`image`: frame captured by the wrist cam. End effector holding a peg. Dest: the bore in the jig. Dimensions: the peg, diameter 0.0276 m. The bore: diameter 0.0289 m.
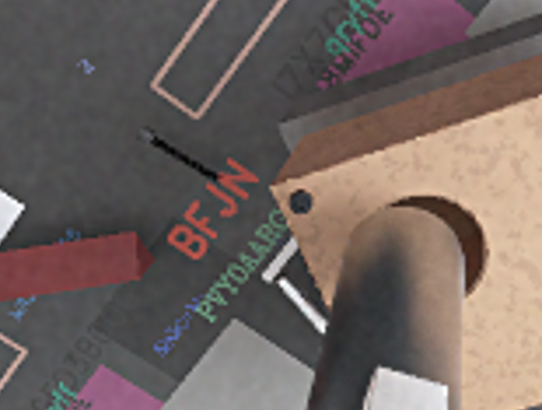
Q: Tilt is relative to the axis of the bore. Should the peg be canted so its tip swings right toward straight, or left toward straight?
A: Right

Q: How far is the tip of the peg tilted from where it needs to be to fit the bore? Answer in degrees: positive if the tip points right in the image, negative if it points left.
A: -3°

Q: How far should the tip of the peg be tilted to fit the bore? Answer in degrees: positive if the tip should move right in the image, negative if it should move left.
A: +3°

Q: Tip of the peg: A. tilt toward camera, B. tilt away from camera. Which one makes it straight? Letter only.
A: B

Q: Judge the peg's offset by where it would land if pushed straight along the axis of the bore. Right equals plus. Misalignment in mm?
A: -4.7 mm

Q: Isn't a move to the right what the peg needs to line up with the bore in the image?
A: Yes

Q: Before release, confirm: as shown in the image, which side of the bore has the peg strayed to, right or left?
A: Left
